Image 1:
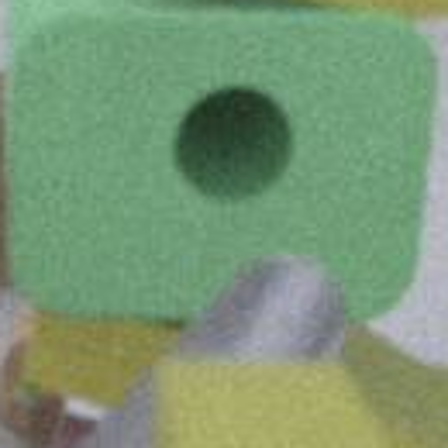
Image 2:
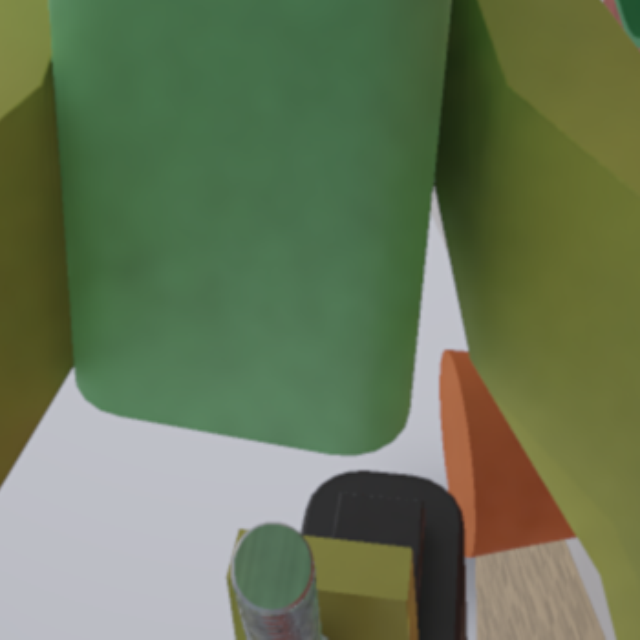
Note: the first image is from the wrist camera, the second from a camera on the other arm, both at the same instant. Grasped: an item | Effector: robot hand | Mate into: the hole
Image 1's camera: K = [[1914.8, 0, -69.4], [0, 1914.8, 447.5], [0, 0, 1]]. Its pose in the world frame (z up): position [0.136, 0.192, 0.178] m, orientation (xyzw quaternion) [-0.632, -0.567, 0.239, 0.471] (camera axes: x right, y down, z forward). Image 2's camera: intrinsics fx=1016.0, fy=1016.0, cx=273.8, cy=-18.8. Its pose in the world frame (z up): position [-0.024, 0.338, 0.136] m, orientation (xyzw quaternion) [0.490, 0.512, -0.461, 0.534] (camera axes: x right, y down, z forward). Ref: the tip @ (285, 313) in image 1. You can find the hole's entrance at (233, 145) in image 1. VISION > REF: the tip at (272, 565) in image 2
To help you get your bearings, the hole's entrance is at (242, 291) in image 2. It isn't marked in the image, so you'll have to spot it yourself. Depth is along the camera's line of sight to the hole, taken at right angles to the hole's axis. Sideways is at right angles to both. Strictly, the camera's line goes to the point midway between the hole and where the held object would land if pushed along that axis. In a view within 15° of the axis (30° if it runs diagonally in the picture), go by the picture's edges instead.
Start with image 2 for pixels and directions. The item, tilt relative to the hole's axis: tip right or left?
Left
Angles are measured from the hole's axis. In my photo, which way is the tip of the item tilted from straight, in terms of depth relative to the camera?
Toward the camera
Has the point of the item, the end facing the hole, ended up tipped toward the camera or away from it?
Toward the camera
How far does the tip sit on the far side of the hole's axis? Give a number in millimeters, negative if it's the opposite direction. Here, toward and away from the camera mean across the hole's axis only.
-0.5
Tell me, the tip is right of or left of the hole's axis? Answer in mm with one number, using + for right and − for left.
+3.0
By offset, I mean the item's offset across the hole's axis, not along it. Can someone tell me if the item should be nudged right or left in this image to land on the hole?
It should be nudged left.
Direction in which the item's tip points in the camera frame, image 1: [0.39, -0.35, 0.85]
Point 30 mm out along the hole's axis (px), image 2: (239, 553)
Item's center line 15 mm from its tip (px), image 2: (280, 614)
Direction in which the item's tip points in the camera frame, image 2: [-0.06, -0.72, -0.69]
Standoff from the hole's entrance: 30.7 mm
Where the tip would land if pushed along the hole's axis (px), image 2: (280, 296)
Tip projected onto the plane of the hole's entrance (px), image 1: (230, 184)
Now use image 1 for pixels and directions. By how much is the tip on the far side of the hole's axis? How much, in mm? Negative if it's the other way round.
+2.7
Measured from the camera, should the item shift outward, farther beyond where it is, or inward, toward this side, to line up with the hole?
Inward
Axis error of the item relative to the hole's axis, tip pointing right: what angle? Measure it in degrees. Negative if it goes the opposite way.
+19
